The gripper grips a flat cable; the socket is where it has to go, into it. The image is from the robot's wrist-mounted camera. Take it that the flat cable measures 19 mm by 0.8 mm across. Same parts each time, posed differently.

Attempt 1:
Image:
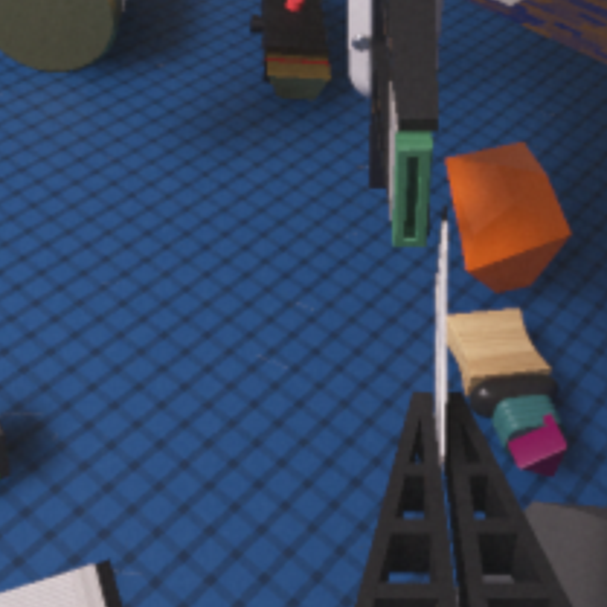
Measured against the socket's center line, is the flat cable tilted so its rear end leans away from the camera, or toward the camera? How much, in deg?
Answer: 7° away

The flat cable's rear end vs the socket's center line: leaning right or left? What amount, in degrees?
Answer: 6° left

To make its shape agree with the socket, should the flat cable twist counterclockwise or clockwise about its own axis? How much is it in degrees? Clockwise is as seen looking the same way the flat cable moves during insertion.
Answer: 0°

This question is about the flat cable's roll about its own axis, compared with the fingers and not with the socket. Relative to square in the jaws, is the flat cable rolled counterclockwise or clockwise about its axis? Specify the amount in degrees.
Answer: 0°
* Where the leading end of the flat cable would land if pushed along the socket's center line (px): (437, 200)

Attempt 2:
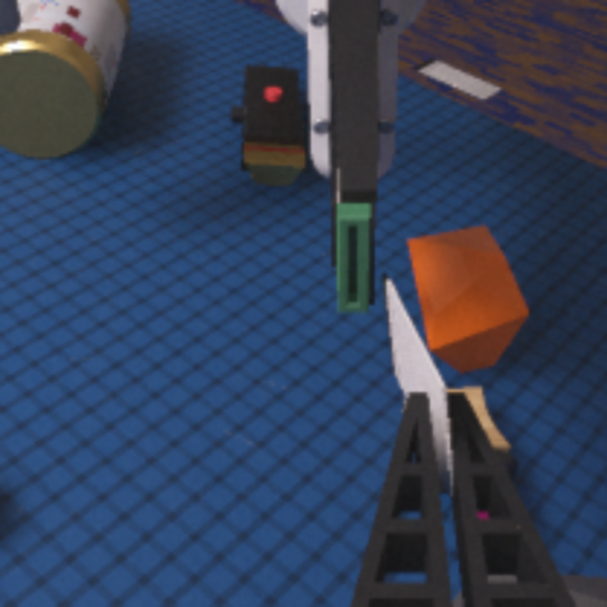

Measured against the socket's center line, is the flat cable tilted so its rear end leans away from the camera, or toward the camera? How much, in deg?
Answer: 18° toward

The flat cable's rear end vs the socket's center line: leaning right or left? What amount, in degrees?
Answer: 9° right

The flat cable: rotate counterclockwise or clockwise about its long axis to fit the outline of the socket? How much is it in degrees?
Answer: 5° clockwise

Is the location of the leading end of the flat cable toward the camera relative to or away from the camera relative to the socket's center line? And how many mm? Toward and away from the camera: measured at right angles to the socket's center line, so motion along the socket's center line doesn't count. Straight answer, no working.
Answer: 1.4 mm away

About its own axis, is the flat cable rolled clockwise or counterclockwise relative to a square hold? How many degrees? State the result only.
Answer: 6° counterclockwise
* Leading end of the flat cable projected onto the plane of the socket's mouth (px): (385, 270)

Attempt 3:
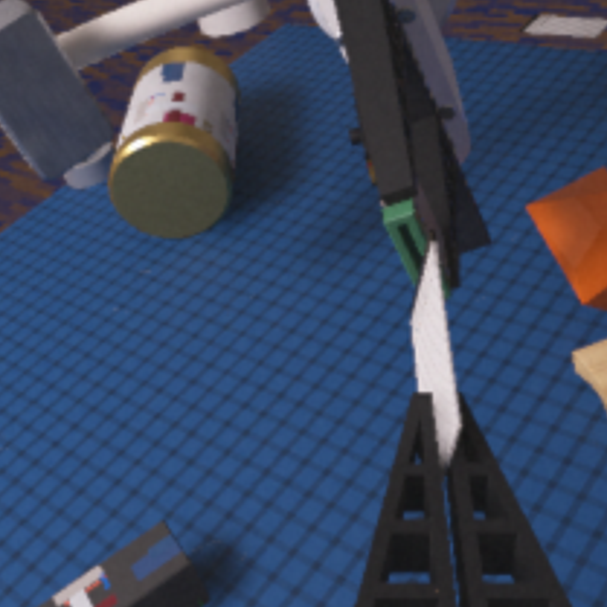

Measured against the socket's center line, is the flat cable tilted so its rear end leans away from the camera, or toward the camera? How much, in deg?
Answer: 0°

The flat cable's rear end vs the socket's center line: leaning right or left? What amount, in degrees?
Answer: 0°

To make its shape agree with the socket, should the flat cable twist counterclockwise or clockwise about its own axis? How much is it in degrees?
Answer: 31° counterclockwise

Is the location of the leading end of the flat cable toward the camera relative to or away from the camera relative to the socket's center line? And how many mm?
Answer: 14.7 mm toward

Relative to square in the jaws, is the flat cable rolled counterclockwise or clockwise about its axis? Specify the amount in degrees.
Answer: 9° clockwise
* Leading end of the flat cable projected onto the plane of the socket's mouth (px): (414, 204)

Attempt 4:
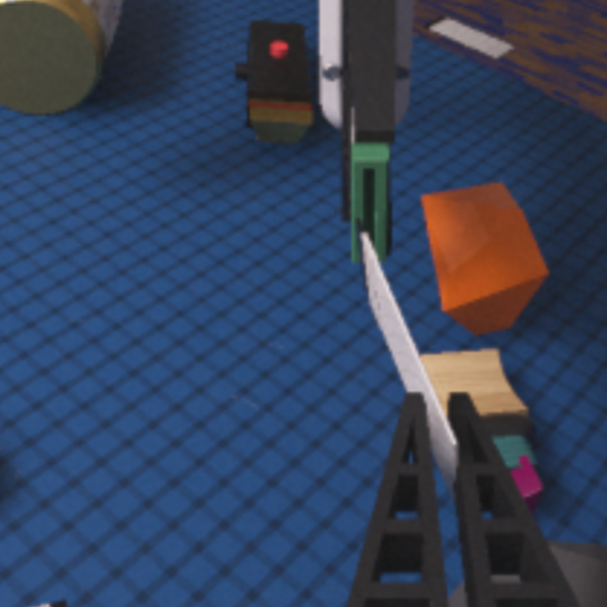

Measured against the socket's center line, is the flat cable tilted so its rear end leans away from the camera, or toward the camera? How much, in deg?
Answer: 8° away

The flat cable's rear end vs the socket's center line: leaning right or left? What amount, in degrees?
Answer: 16° right

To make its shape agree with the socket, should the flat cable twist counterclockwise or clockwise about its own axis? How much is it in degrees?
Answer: 7° clockwise

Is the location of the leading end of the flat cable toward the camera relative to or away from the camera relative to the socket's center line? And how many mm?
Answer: 2.9 mm away

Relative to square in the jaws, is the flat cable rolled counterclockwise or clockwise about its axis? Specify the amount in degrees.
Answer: 6° counterclockwise
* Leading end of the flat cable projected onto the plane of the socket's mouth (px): (361, 226)

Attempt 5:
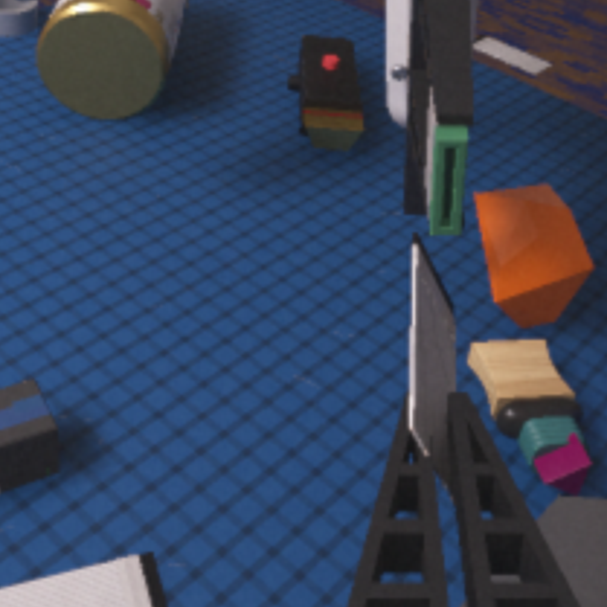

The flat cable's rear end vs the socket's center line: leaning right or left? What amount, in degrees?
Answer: 3° left

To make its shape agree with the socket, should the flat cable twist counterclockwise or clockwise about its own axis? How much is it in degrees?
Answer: 24° clockwise

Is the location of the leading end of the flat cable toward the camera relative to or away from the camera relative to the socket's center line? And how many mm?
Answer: 0.8 mm toward

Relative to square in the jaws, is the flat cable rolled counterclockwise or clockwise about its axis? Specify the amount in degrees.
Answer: 24° counterclockwise
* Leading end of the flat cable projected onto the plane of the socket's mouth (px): (426, 188)

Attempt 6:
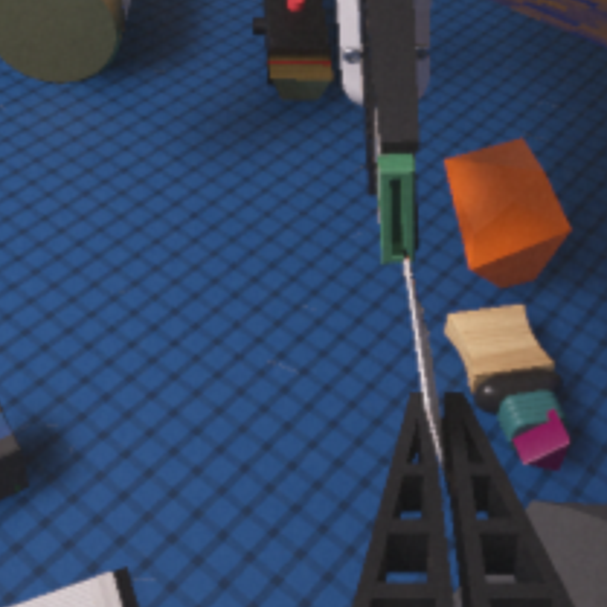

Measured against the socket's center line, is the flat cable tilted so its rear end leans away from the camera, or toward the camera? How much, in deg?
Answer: 16° toward

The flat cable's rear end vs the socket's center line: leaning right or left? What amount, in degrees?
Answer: 2° right

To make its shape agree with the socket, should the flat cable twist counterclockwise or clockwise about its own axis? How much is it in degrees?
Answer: 11° clockwise

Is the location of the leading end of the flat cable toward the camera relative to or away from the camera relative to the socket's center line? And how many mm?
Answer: 7.1 mm away

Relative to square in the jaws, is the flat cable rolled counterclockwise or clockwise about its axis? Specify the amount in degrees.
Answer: 14° counterclockwise
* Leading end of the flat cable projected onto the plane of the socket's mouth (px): (410, 244)

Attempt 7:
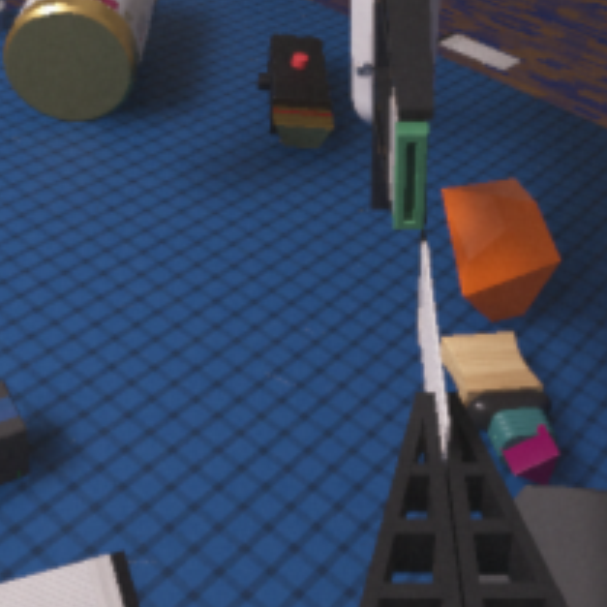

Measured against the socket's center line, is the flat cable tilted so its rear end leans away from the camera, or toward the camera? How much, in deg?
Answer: 0°

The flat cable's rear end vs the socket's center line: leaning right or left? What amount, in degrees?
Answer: 0°

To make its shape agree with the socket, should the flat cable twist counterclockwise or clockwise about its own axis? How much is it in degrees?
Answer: 0°

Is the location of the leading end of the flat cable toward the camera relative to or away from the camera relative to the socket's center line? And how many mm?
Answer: 0.0 mm

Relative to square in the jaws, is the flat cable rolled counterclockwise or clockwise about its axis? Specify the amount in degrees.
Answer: 0°
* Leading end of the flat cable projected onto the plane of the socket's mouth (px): (410, 183)

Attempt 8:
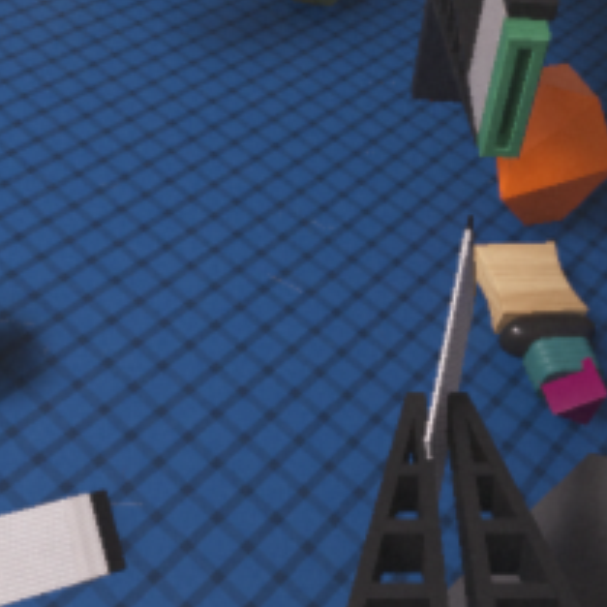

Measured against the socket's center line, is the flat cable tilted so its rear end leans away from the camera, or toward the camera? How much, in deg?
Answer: 3° toward

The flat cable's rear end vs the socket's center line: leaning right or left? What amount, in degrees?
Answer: 12° left

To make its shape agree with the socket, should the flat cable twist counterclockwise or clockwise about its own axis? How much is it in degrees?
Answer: 12° clockwise

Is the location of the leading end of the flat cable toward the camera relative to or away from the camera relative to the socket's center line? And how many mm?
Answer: 32.7 mm away

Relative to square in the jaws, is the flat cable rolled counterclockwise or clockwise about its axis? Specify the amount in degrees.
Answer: 7° counterclockwise
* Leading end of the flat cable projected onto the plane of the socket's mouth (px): (472, 247)
